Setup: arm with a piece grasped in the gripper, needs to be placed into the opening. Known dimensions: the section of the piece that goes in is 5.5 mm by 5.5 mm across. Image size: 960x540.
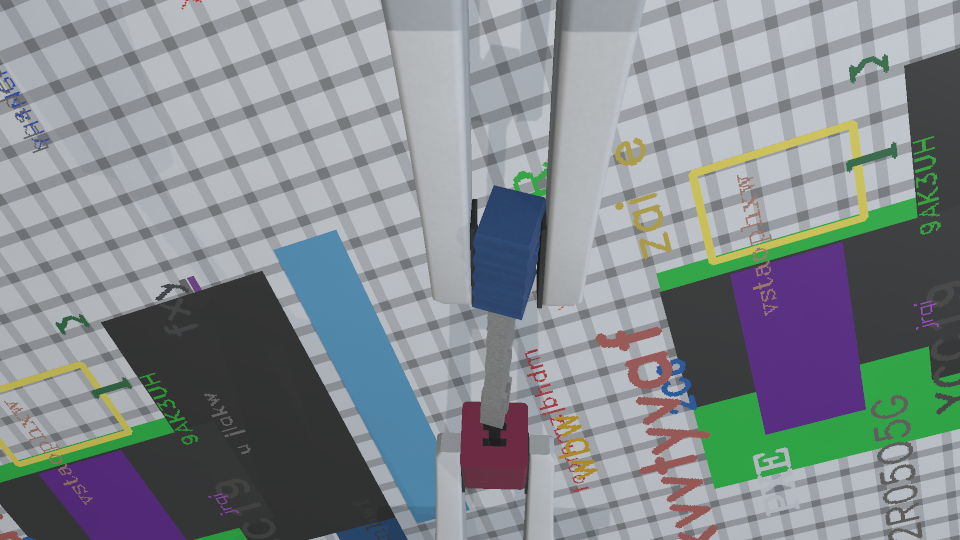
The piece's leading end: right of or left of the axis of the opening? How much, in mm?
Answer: 0.1 mm right
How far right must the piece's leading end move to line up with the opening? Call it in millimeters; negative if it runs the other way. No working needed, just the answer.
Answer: -0.1
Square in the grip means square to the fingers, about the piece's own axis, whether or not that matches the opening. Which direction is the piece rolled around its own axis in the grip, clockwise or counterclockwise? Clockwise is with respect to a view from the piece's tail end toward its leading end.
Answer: clockwise
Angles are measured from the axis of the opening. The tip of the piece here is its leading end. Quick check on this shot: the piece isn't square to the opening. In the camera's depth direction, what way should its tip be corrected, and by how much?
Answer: Away from the camera, 6°
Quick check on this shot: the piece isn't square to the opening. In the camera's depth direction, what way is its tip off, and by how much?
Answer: Toward the camera, 6°
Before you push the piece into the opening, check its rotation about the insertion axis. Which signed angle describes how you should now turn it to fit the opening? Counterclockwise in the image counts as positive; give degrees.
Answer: +15°
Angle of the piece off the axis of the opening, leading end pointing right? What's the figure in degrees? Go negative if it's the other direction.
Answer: -2
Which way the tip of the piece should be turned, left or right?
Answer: It should be turned to the right.
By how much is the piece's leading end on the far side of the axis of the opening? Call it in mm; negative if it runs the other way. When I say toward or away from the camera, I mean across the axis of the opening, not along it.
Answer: 1.5
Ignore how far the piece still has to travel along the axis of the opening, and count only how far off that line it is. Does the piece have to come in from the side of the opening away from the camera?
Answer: Yes
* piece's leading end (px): [494, 415]
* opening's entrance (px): [494, 434]
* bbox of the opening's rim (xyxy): [482, 422, 506, 446]
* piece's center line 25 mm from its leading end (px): [498, 370]
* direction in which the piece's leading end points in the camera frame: [-0.02, 0.55, 0.83]
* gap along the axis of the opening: 10.9 mm
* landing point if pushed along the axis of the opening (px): [494, 428]
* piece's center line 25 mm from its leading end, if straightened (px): [493, 381]
